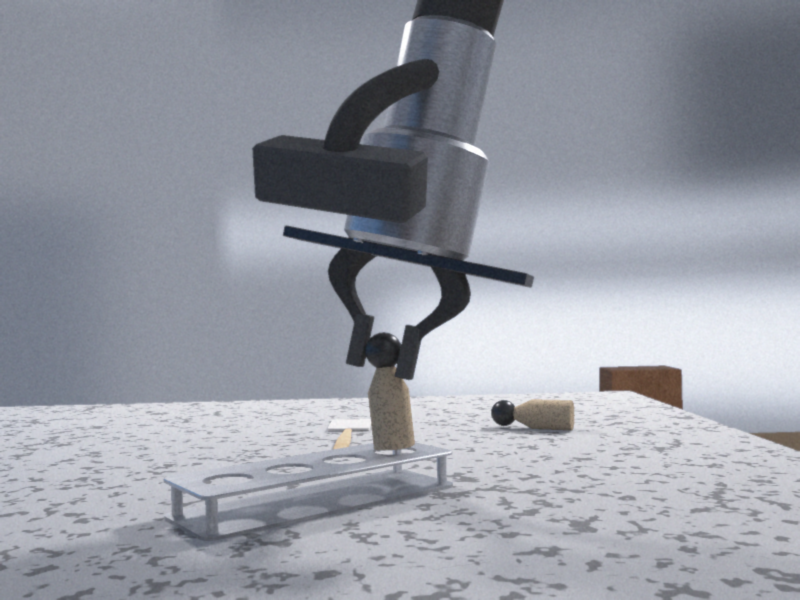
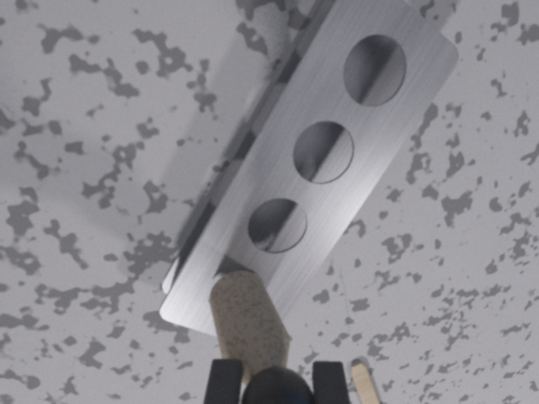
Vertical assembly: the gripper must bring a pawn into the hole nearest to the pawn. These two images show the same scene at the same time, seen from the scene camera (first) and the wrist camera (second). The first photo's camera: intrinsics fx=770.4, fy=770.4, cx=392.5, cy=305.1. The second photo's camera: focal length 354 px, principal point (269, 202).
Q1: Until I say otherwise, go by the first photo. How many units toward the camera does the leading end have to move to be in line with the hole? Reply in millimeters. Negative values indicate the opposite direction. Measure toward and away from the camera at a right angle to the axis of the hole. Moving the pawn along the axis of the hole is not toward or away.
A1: -0.3

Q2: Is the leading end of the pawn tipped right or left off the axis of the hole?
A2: right

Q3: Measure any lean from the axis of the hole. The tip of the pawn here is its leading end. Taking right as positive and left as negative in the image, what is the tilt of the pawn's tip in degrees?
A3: 5°

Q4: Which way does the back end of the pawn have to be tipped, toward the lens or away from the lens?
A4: Toward the lens

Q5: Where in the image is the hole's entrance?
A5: (394, 450)

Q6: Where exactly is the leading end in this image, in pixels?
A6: (394, 446)

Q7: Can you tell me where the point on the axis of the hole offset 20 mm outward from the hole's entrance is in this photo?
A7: (393, 411)

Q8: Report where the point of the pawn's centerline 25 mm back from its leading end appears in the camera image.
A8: (389, 398)

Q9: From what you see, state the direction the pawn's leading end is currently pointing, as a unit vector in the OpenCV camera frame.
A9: [0.11, 0.99, -0.02]

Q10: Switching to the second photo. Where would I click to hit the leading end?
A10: (237, 294)

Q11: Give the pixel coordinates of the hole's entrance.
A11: (236, 292)

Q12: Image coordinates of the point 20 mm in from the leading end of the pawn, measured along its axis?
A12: (249, 330)

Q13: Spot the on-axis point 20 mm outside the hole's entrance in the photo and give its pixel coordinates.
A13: (243, 328)

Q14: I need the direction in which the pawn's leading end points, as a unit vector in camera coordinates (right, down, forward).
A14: [-0.29, -0.34, 0.89]

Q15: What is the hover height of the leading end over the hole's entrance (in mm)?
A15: 1.9 mm

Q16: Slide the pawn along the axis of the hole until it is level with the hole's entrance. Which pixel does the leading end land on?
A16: (236, 292)

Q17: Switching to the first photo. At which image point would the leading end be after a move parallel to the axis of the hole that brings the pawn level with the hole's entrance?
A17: (394, 450)

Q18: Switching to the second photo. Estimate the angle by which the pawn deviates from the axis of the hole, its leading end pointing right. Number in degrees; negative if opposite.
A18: -5

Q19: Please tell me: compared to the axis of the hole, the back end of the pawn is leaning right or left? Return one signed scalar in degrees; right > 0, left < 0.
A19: 5
